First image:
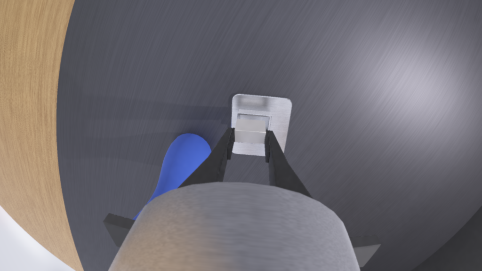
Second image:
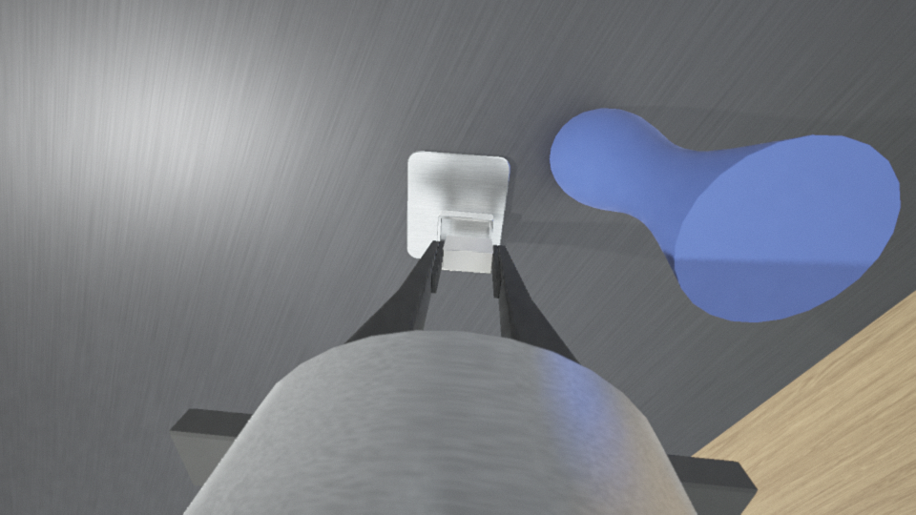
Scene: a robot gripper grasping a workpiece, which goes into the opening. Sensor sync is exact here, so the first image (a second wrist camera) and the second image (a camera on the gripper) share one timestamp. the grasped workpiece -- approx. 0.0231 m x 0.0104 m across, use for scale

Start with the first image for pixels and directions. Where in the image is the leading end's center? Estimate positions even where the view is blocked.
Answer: [250, 125]
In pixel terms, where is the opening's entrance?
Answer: [253, 123]
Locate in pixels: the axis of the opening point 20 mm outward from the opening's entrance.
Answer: [253, 133]
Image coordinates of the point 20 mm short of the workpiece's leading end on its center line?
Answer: [249, 137]
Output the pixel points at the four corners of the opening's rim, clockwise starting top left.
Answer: [239, 114], [269, 117], [267, 131], [238, 129]
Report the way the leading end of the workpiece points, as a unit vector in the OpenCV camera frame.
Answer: [0.07, -0.49, 0.87]
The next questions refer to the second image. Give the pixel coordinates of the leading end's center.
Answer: [468, 246]
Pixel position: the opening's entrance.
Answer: [464, 232]
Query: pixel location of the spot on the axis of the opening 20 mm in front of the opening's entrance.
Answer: [463, 246]
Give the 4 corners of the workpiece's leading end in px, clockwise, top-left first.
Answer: [446, 235], [491, 238], [489, 257], [446, 254]
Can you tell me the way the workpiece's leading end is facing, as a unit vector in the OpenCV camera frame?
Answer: [0.07, -0.36, 0.93]
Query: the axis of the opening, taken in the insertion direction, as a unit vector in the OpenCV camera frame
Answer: [0.07, -0.40, 0.91]
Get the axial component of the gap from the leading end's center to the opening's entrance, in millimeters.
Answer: 11.5 mm
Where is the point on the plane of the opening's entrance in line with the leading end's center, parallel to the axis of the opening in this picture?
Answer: [469, 238]
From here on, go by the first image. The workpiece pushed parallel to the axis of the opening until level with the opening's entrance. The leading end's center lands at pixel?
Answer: [250, 119]
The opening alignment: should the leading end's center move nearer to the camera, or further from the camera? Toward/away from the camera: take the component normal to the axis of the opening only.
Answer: Further
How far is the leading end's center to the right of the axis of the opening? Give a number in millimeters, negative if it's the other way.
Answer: -2.7
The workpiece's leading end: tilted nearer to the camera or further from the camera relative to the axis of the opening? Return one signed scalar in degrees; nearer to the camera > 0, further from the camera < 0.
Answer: 2.5
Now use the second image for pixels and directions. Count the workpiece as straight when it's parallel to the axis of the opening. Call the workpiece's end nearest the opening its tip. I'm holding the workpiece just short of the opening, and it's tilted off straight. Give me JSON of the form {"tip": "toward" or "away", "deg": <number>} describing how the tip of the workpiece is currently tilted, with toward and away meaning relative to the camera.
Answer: {"tip": "away", "deg": 2.5}
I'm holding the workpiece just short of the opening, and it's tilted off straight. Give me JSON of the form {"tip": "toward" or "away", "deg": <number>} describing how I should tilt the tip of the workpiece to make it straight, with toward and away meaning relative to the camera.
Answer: {"tip": "toward", "deg": 2.5}
